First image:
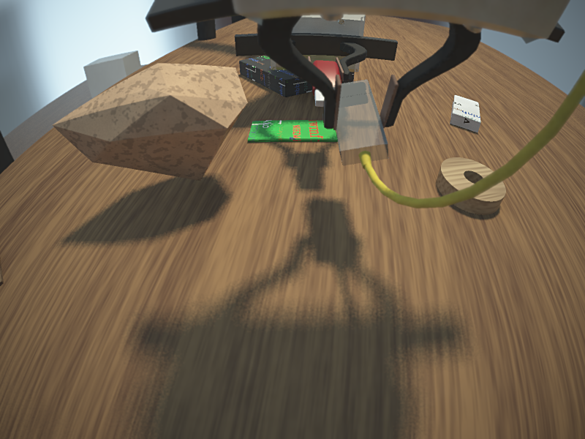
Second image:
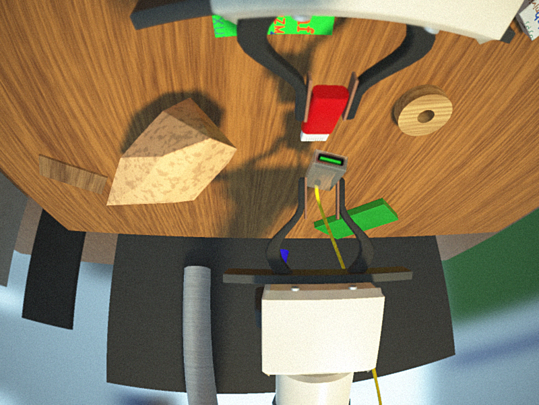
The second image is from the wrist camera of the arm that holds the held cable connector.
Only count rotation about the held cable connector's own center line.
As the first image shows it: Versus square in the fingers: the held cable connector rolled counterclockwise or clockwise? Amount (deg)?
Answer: 0°
